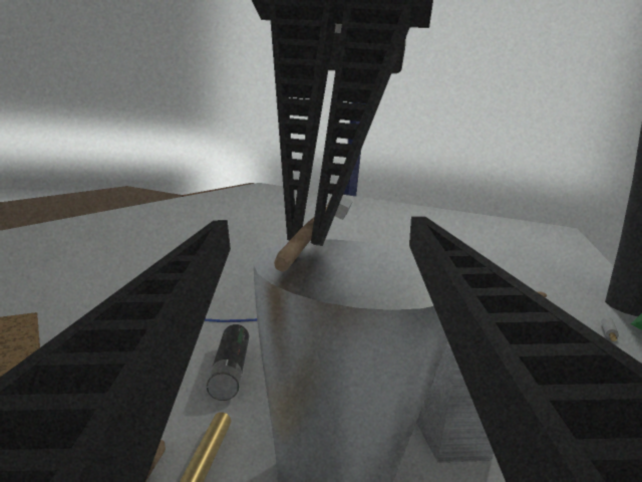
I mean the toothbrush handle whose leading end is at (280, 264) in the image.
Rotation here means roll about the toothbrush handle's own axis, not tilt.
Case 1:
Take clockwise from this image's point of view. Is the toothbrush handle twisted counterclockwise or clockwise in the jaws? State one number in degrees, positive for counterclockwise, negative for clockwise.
-18

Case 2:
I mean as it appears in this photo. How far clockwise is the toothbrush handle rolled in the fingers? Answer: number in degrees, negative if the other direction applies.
18
